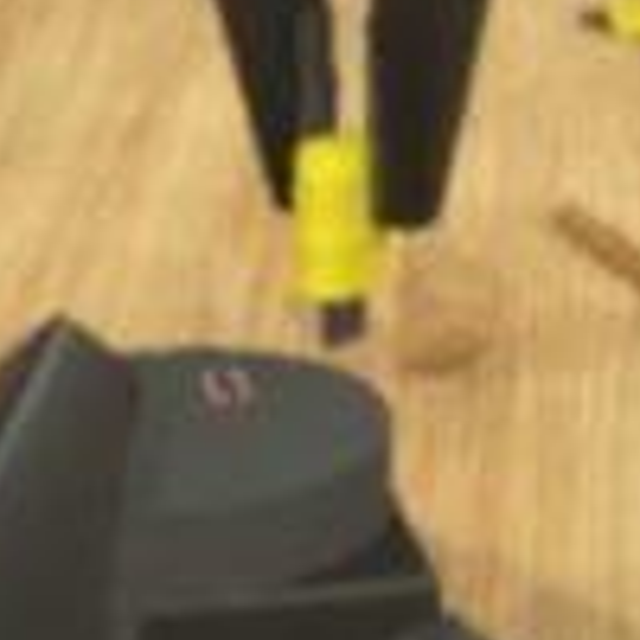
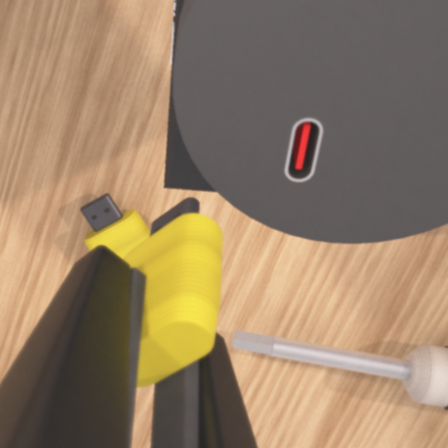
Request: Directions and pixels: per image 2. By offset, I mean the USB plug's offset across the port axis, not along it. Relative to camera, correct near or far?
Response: Near
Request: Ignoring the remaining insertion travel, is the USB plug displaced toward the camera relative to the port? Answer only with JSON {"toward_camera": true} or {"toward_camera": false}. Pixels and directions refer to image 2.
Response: {"toward_camera": false}
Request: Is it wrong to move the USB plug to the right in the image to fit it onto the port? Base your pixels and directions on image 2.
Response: No
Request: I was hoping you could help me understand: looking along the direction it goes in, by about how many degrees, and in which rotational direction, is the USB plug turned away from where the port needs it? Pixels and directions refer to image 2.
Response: 42.7° clockwise
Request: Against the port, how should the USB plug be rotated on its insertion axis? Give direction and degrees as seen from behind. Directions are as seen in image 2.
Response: Anticlockwise 42.7°
